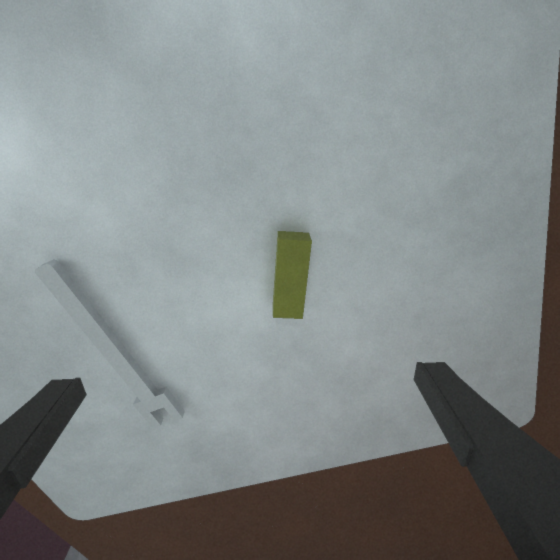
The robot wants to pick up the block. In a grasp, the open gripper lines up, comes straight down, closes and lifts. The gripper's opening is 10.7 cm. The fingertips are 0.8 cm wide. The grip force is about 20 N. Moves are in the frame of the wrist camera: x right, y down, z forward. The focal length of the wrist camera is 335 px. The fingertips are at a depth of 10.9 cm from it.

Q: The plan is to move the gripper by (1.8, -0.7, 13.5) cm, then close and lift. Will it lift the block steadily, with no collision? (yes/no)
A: no

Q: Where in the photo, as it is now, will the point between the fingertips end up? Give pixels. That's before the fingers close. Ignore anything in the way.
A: (292, 314)

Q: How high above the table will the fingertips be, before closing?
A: 0.5 cm

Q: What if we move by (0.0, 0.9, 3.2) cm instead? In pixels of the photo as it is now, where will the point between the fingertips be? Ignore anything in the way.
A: (257, 377)

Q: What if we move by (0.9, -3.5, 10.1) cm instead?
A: (278, 275)

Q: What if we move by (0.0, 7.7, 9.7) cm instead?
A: (264, 457)

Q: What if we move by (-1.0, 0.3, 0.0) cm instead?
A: (220, 386)

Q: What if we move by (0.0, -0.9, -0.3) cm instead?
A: (249, 353)

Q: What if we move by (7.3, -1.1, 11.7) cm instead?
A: (373, 310)

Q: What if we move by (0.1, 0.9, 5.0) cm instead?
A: (262, 365)

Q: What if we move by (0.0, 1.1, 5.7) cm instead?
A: (260, 366)
